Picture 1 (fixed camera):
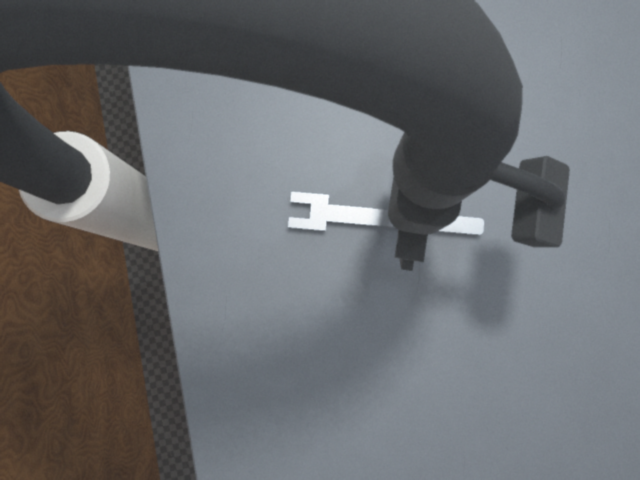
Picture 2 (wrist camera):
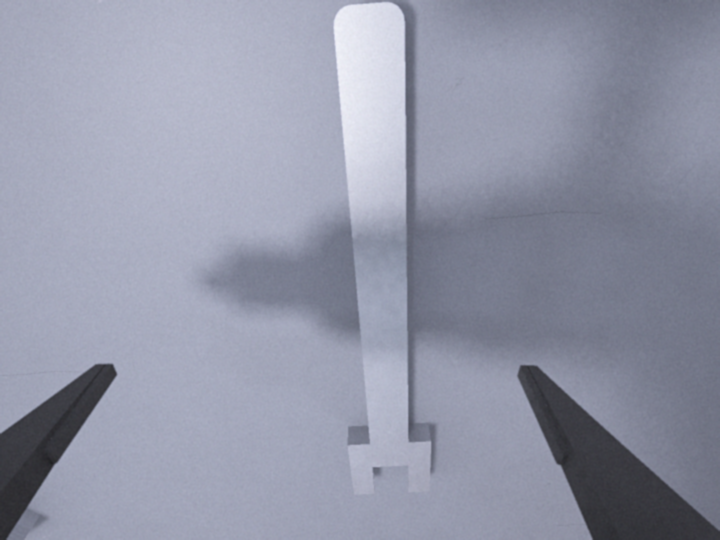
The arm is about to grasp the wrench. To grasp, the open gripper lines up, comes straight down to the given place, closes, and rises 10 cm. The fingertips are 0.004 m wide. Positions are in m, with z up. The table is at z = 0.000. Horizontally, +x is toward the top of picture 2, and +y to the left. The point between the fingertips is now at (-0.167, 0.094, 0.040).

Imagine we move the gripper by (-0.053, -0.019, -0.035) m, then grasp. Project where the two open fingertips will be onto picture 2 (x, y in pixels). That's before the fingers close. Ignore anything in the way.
(250, 400) and (509, 400)

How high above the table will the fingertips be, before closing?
0.005 m

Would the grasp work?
Yes.

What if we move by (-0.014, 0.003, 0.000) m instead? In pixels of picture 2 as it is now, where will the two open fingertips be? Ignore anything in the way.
(120, 404) and (496, 405)

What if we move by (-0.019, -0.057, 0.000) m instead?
(339, 416) and (704, 417)
